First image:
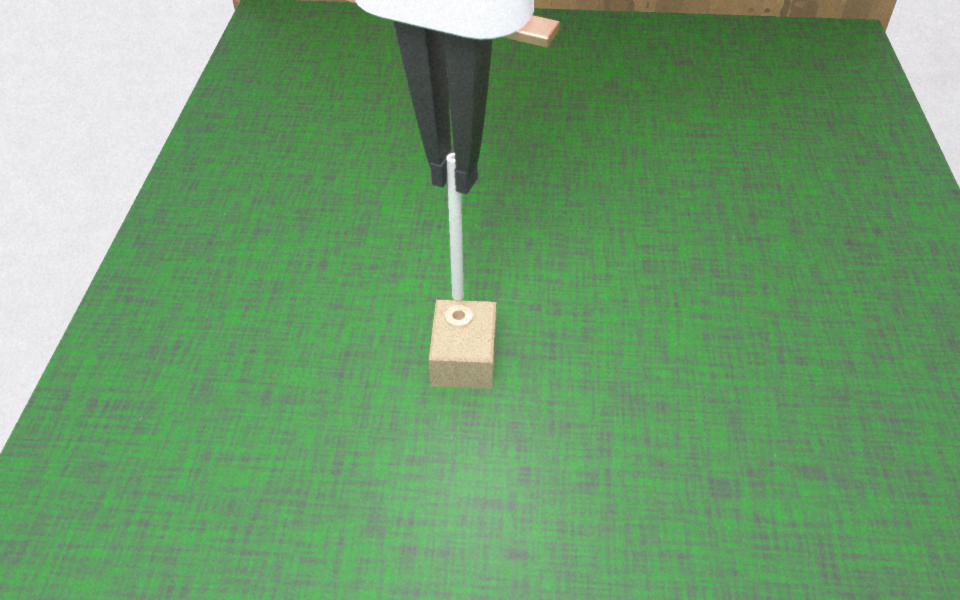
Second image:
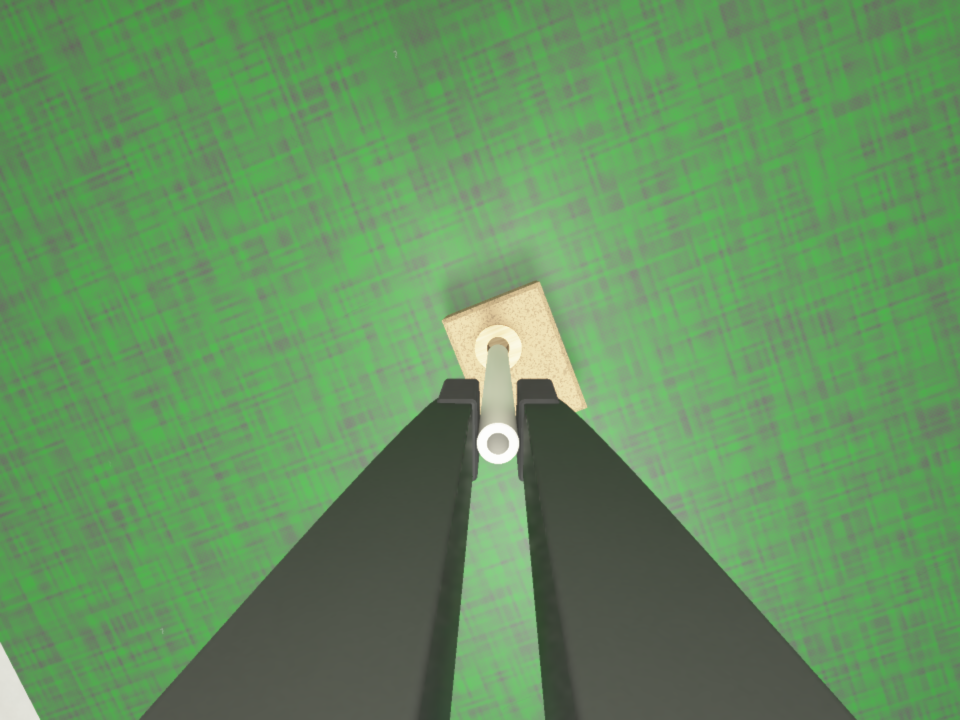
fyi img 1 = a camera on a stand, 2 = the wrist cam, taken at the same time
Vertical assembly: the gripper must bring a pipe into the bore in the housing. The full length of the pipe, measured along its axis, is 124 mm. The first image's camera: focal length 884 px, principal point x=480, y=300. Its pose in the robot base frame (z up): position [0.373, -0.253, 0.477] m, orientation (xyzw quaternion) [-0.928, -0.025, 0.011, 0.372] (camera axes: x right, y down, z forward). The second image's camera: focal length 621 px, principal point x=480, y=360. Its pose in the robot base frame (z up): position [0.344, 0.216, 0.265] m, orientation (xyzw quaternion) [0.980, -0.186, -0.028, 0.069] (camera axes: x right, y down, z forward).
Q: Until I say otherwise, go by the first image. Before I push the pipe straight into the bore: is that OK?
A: Yes. It's lined up and straight, so push it straight in.
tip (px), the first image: x=458, y=296
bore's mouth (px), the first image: x=458, y=315
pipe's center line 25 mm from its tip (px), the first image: x=457, y=271
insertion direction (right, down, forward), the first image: [0.00, 0.69, 0.72]
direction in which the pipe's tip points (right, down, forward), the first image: [0.00, 0.69, 0.73]
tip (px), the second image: x=497, y=354
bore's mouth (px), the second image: x=498, y=348
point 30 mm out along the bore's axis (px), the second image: x=498, y=358
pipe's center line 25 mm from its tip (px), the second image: x=497, y=365
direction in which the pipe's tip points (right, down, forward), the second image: [0.03, -0.15, 0.99]
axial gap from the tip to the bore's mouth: 20.3 mm
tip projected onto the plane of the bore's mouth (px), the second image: x=497, y=348
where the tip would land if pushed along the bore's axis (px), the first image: x=458, y=315
